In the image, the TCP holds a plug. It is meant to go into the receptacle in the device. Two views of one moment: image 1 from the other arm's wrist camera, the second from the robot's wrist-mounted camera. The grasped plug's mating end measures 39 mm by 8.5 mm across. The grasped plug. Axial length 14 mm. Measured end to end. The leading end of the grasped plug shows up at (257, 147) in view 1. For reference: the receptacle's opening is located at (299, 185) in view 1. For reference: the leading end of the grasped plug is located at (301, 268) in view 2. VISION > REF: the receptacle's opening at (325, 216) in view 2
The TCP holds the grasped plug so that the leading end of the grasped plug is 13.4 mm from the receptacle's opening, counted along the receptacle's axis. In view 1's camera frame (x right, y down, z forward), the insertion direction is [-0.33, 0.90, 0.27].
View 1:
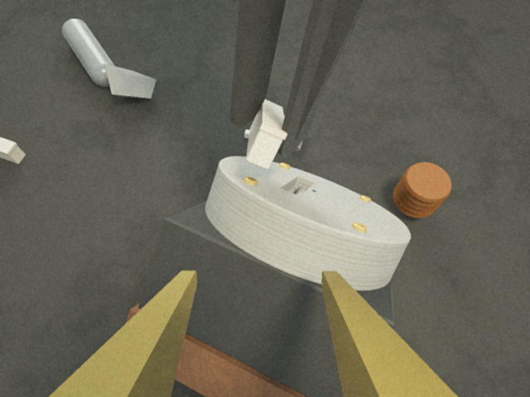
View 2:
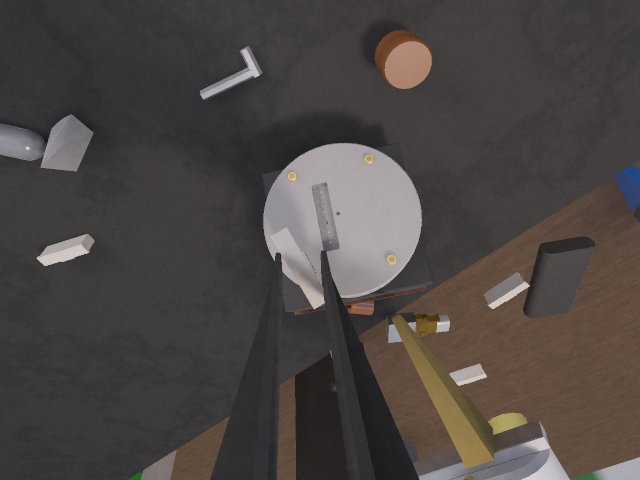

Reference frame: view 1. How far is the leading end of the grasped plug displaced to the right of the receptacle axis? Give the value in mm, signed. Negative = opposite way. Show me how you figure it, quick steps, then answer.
Leading end at (257, 147), receptacle at (299, 185)
Gap along the axis ≈ 13.4 mm
Pushed straight in, it lands at (246, 179)
Its miss has a component of 50.7 px to the left
Scale that way ≈ 2.34 px/mm
Offset = 50.7 / 2.34 = 21.7 mm
Final answer: -21.7
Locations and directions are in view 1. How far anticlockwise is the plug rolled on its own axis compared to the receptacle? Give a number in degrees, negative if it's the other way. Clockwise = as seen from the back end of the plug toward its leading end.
20
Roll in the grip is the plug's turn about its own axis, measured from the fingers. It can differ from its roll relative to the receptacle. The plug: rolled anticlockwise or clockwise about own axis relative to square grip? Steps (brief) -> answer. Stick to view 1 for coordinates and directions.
Across its leading end, its midline runs from (247, 143) to (267, 152)
Square in the fingers, that would run from (249, 142) to (266, 153)
So it's rolled about 28° anticlockwise
Final answer: anticlockwise
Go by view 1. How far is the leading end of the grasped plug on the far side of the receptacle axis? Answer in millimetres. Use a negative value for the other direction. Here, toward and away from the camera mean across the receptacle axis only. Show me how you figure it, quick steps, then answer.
View 1: leading end at (257, 147), receptacle at (299, 185)
View 2: leading end at (301, 268), receptacle at (325, 216)
Let g be the gap along the axis, d the offset away from view 1's camera, and s the offset to the right in view 1
s ≈ -21.7 mm
In view 1 it looks 7.8 mm out along the axis: 0.98 g + 0.2 d + 0.01 s = 7.8
In view 2 it looks -19.0 mm out along the axis: 0.26 g + 0.96 d - 0.05 s = -19.0
Solving: g = 13.2 mm, d = -24.5 mm
Final answer: -24.5
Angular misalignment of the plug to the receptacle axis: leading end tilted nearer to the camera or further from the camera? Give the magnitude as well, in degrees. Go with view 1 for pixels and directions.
further, 8°
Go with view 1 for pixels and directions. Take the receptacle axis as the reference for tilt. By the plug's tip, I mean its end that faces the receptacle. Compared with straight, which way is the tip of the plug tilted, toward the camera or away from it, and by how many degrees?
Away from the camera, 8°
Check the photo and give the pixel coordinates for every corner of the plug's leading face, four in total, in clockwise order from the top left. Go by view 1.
(249, 129), (267, 137), (268, 170), (245, 160)
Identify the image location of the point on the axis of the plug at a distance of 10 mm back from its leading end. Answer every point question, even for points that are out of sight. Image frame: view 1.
(268, 124)
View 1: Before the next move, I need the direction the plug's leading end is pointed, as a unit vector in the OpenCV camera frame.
[-0.41, 0.82, 0.39]
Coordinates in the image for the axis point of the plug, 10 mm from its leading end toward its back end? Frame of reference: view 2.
(300, 268)
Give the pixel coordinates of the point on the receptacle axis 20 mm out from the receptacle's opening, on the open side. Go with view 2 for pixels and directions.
(320, 207)
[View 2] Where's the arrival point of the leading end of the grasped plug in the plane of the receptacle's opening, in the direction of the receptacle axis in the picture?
(305, 271)
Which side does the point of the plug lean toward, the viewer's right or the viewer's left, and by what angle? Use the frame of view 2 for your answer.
The viewer's left, 8°
